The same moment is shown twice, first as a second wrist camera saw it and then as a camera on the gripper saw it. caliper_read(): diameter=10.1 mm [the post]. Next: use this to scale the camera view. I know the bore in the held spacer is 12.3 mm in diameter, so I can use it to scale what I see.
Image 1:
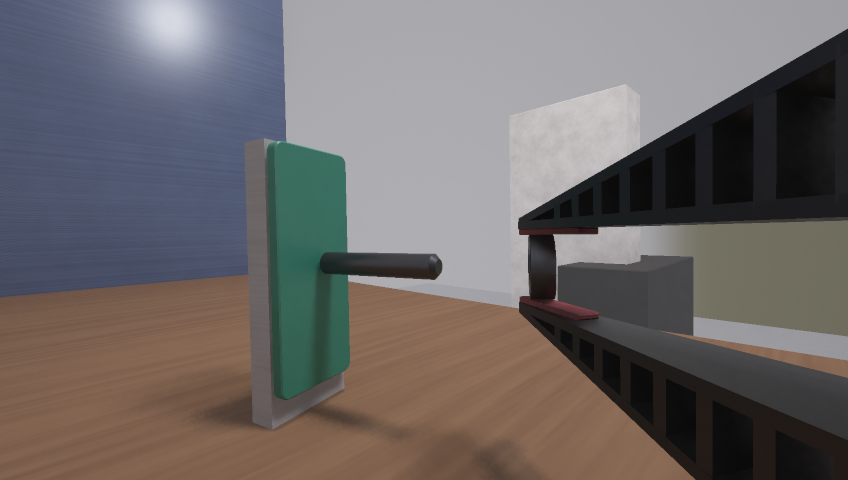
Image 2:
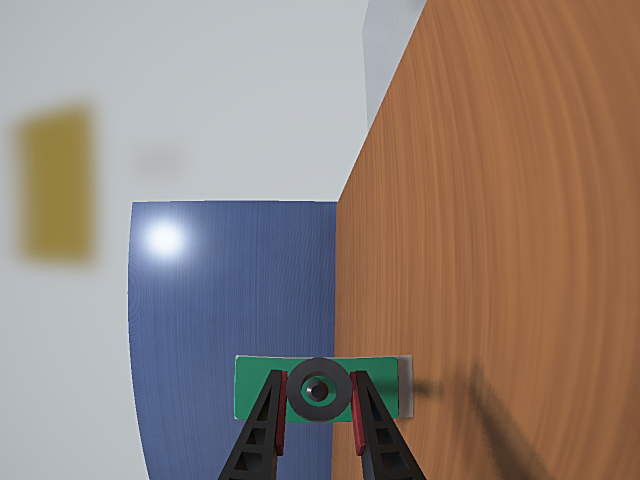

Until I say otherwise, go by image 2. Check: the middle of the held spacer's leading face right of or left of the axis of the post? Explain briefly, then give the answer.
Leading end at [318, 392], post at [317, 391]
Gap along the axis ≈ 33.3 mm
Pushed straight on, it lands at [315, 386]
Its miss has a component of 2.1 px left
Scale that way ≈ 2.21 px/mm
Offset = 2.1 / 2.21 = 1.0 mm
Answer: Left
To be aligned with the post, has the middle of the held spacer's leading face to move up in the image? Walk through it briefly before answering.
Leading end at [318, 392], post at [317, 391]
Gap along the axis ≈ 33.3 mm
Pushed straight on, it lands at [315, 386]
Its miss has a component of 5.2 px up in the image
Scale that way ≈ 2.13 px/mm
Offset = 5.2 / 2.13 = 2.4 mm
Answer: No
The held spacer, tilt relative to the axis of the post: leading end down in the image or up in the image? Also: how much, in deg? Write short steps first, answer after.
Leading end at [318, 392]
10 mm back along its center line: [319, 387]
If it were straight, that would be at [319, 395]
The difference has a component of 7.5 px up in the image
At about 3.0 px/mm, that's 7.5 / 3.0 = 2.5 mm
Its back end leans asin(2.5 / 10) = 14° that way, so its leading end points down in the image
Answer: 14 degrees down
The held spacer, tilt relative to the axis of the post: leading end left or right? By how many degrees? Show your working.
Leading end at [318, 392]
10 mm back along its center line: [319, 387]
If it were straight, that would be at [319, 395]
The difference has a component of 0.2 px left
At about 3.12 px/mm, that's 0.2 / 3.12 = 0.1 mm
Its back end leans asin(0.1 / 10) = 1° that way, so its leading end points right
Answer: 1 degree right
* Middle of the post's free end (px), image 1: [439, 266]
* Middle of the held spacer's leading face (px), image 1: [529, 266]
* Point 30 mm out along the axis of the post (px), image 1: [517, 269]
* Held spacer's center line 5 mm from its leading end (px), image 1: [544, 266]
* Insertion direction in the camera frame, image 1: [-0.88, 0.00, 0.48]
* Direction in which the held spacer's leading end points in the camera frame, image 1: [-0.97, 0.02, 0.25]
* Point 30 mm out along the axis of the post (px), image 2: [320, 398]
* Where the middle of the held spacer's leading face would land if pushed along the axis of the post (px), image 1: [441, 263]
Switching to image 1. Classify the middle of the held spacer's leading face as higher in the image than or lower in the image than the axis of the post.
Higher
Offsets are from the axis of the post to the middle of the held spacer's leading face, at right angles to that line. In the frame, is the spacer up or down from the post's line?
It's up from the line in the frame.
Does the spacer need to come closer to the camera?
Yes.
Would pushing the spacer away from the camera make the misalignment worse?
Yes
